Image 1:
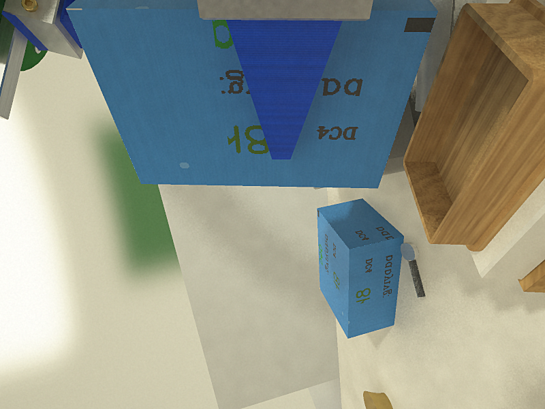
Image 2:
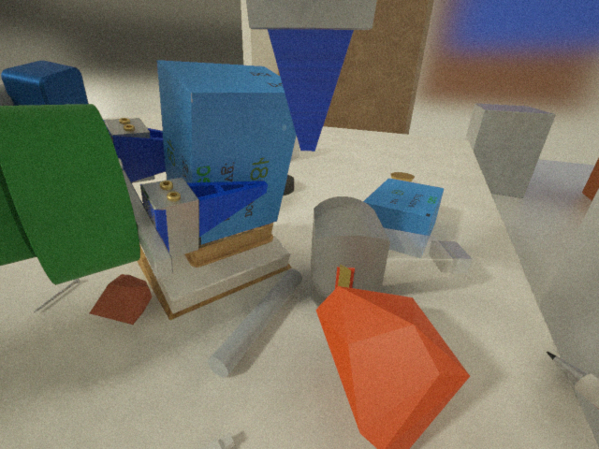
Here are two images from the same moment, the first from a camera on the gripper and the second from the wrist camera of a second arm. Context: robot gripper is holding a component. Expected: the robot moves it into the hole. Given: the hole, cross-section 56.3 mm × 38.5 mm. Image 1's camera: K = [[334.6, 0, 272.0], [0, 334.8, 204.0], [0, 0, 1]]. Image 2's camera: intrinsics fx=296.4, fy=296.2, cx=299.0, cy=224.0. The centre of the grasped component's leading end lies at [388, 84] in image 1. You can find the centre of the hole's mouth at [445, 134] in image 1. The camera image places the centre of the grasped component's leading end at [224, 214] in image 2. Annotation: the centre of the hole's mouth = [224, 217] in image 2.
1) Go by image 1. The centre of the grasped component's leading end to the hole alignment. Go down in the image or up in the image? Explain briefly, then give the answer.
Leading end at [388, 84], hole at [445, 134]
Gap along the axis ≈ 16.6 mm
Pushed straight in, it lands at [441, 85]
Its miss has a component of 49.8 px up in the image
Scale that way ≈ 3.4 px/mm
Offset = 49.8 / 3.4 = 14.6 mm
Final answer: down
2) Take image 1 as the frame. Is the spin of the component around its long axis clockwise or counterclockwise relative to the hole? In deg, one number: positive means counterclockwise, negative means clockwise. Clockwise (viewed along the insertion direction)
0
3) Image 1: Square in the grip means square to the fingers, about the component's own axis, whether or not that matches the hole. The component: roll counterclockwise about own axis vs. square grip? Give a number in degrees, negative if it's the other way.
0
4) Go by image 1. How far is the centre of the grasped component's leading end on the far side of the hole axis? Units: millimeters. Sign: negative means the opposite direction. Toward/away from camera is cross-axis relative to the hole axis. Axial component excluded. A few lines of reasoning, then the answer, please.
Image 1: leading end at [388, 84], hole at [445, 134]
Image 2: leading end at [224, 214], hole at [224, 217]
Let g be the gap along the axis, d the offset away from image 1's camera, and s the offset downward in image 1
s ≈ -14.6 mm
In image 1 it looks 18.1 mm out along the axis: 0.9 g + 0.43 d + 0.03 s = 18.1
In image 2 it looks 0.2 mm across the axis (right is positive): 0.88 d + 0.47 s = 0.2
Solving: g = 16.8 mm, d = 8.0 mm
Final answer: 8.0
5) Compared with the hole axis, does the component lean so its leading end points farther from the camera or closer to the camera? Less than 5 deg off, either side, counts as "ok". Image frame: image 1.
ok
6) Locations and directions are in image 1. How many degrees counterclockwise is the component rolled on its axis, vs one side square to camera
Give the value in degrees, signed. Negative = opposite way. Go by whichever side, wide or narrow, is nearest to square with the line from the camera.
-29
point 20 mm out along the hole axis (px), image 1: [379, 133]
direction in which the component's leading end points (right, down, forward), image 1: [1.00, 0.02, -0.02]
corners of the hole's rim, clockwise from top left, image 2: [173, 210], [245, 194], [271, 223], [196, 247]
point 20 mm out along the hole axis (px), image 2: [225, 194]
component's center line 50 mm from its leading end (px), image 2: [229, 141]
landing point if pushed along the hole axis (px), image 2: [223, 233]
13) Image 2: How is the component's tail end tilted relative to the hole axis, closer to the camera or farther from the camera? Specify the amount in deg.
0 deg
